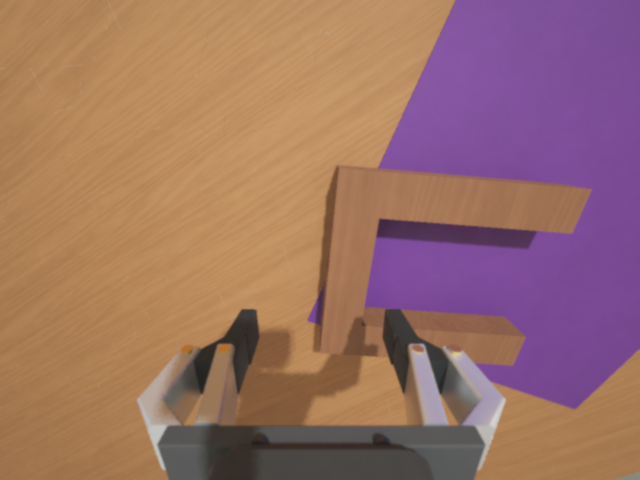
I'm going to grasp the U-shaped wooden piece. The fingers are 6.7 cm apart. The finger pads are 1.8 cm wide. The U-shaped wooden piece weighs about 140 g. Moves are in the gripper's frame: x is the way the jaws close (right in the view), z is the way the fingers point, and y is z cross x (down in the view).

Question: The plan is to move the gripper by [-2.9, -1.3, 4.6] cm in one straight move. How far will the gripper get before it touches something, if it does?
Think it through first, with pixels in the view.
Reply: Path of the gripper's tip: [320, 323] to [278, 263]
Height above the table: 6.0 cm to 1.4 cm
After 4.6 cm, a finger hits the U-shaped wooden piece at [336, 260].
Answer: About 4.6 cm

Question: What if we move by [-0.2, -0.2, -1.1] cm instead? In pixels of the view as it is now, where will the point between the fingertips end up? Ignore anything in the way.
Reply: [316, 335]

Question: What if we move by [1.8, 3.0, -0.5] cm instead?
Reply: [352, 373]

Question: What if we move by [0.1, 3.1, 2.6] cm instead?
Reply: [321, 336]

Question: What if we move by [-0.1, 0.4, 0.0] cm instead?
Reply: [319, 329]
